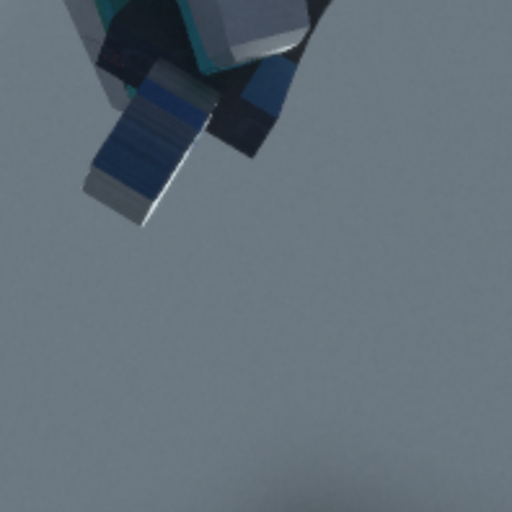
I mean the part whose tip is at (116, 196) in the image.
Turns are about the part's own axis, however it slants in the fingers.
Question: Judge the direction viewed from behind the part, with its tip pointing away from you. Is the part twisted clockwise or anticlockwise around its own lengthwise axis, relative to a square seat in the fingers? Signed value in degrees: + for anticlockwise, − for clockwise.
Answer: -19.0
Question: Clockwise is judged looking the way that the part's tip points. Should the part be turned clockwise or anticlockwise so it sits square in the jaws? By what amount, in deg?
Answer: Anticlockwise, 19.0°
